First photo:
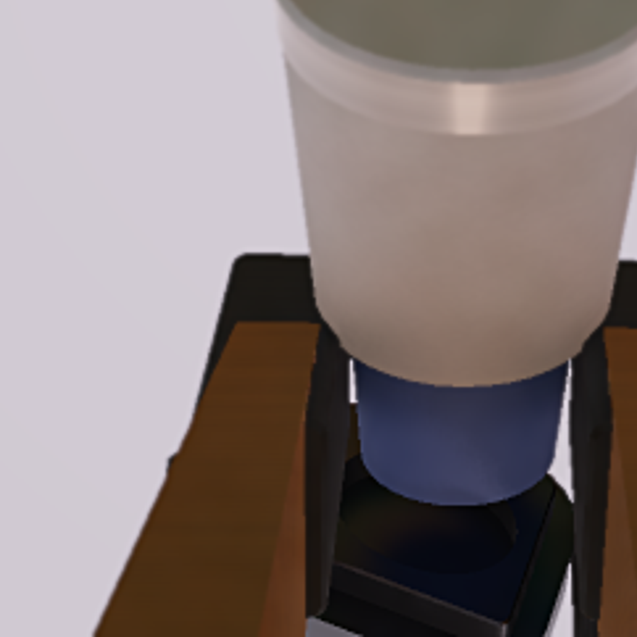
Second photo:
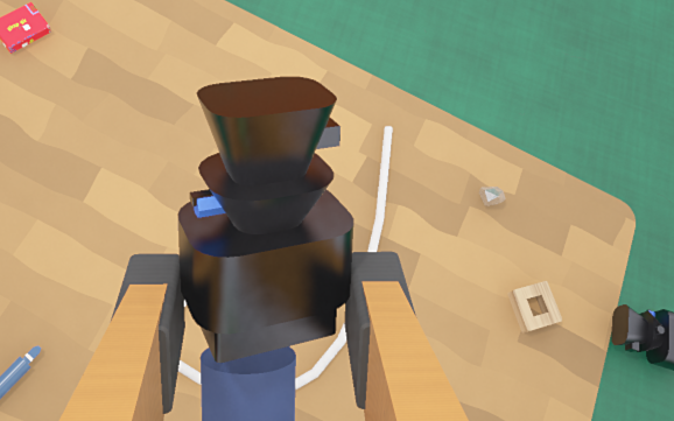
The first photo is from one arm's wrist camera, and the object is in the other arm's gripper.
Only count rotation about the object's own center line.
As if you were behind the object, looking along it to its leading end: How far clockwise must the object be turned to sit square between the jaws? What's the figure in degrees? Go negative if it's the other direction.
19

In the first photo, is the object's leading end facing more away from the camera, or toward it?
Toward

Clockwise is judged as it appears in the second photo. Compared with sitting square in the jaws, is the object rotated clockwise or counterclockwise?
Counterclockwise

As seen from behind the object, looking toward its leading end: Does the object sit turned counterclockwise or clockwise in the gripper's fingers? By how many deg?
19 degrees counterclockwise

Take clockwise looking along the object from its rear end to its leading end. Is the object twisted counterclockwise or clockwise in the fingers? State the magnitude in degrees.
19 degrees counterclockwise
